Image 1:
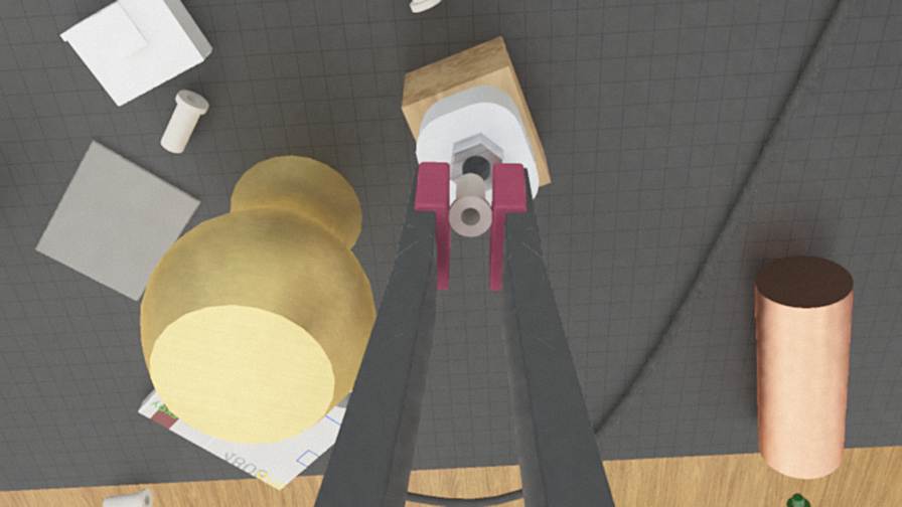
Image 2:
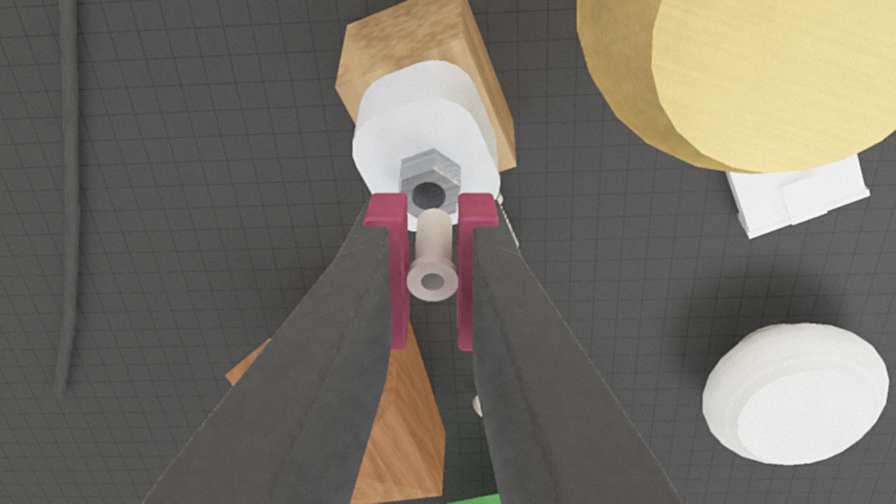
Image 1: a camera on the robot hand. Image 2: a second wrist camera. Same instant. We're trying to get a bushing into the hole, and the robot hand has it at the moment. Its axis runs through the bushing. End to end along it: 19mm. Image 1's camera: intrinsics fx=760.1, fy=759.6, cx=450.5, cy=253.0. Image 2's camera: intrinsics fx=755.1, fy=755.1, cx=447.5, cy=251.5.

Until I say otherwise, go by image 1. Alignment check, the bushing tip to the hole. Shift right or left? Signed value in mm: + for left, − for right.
-1.5
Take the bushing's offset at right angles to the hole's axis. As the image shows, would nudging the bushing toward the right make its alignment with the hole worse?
No
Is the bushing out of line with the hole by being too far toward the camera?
No
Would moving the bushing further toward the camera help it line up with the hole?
Yes
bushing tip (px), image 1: (470, 187)
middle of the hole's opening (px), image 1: (476, 169)
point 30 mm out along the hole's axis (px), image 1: (476, 214)
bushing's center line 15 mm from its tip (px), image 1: (470, 210)
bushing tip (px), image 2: (434, 222)
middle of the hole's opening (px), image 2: (428, 196)
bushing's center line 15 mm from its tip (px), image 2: (432, 269)
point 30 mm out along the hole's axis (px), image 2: (425, 285)
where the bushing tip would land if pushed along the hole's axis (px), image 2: (435, 193)
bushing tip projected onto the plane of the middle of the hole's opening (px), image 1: (470, 172)
